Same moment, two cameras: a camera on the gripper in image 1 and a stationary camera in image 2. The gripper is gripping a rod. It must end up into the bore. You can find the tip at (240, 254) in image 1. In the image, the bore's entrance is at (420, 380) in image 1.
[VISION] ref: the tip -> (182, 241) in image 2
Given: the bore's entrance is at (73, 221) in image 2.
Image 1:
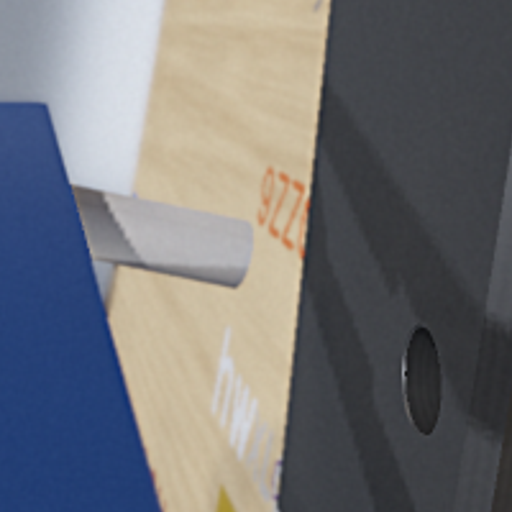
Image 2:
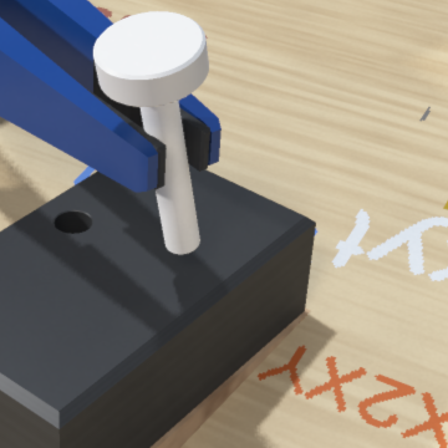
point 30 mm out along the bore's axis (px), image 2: (72, 90)
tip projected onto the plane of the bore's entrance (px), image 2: (180, 274)
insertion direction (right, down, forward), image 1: [1.00, 0.02, 0.05]
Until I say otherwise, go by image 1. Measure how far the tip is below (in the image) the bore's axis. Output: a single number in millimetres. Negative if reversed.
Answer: -9.8
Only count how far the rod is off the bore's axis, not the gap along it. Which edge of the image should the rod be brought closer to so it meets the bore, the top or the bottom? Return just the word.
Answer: bottom
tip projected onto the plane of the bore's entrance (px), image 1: (323, 256)
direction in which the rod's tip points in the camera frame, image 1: [0.97, 0.21, 0.15]
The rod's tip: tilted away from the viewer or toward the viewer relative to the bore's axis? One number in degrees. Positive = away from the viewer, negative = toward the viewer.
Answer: +7
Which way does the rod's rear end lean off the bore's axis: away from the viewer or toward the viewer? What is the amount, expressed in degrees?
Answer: 7° toward
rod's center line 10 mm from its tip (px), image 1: (136, 233)
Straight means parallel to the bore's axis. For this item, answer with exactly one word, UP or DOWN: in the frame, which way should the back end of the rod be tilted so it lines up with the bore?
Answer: DOWN
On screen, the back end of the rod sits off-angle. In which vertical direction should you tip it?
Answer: Down
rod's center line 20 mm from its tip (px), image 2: (168, 160)
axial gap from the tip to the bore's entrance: 7.8 mm
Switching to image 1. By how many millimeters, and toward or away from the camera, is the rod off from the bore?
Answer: 24.4 mm away from the camera.
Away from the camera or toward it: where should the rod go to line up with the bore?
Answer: Toward it
